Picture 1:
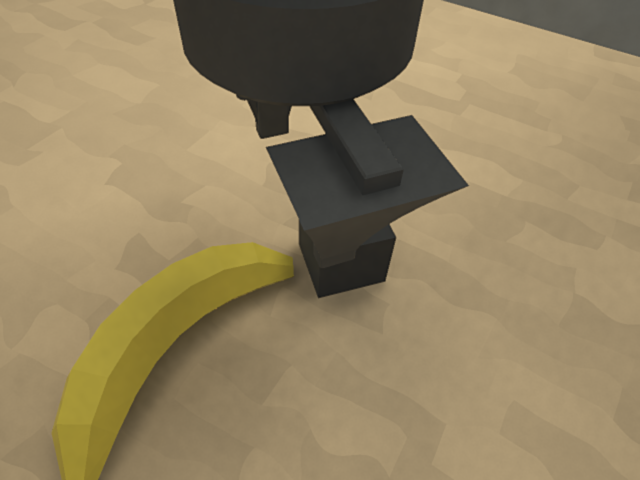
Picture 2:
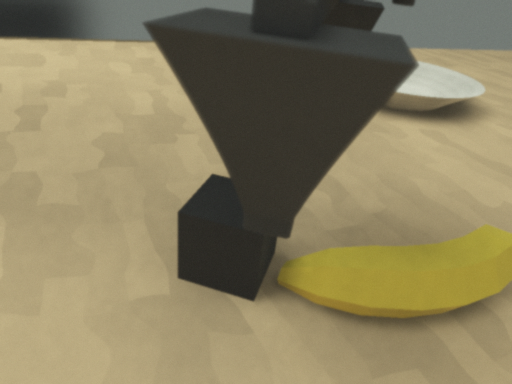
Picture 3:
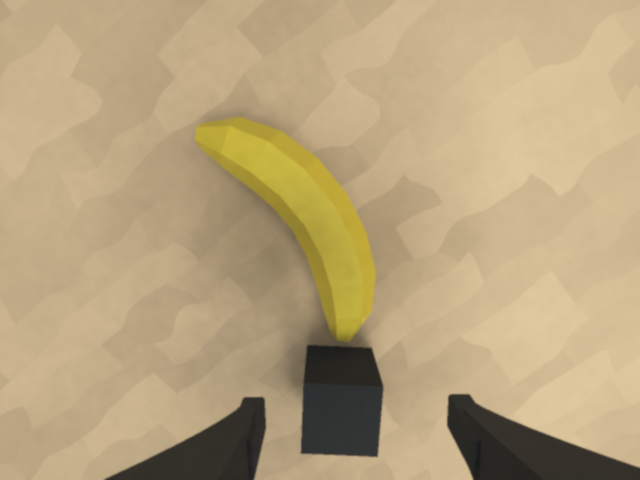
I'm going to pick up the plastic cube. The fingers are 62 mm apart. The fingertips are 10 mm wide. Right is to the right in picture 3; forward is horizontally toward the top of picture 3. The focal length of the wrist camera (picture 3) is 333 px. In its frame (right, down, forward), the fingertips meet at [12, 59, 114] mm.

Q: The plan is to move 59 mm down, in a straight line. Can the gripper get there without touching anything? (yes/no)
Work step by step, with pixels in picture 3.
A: Path of the gripper's tip: [356, 411] to [344, 335]
Height above the table: 52 mm to -7 mm
After 53 mm, a finger hits the table at [422, 328].
Answer: no
